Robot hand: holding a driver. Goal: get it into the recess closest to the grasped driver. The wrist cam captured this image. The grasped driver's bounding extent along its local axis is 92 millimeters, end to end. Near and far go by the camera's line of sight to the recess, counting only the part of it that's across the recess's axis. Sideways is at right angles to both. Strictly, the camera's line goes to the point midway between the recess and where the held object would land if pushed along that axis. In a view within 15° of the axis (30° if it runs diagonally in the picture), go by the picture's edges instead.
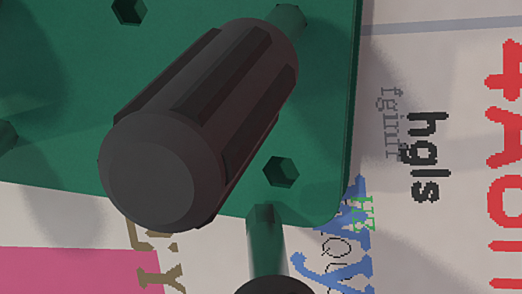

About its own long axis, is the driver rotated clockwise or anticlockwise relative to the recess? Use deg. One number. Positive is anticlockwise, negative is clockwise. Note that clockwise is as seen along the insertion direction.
0

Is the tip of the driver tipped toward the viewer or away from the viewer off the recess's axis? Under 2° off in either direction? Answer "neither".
Away

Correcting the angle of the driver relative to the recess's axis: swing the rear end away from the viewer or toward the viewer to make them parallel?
Away

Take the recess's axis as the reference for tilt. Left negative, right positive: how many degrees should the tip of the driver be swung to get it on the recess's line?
16°

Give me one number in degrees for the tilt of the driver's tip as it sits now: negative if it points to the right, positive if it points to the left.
+16°

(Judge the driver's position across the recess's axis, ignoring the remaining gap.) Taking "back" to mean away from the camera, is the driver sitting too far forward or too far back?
too far back

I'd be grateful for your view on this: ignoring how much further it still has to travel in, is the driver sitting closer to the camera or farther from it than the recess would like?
farther
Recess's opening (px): [280, 172]
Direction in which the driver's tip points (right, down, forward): [0.00, -0.45, 0.89]
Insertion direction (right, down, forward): [0.30, -0.43, 0.85]
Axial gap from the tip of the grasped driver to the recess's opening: 5.0 mm
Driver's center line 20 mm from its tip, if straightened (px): [239, 259]
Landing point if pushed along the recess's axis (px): [268, 207]
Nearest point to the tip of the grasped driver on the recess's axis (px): [275, 181]
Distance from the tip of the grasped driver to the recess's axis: 10.3 mm
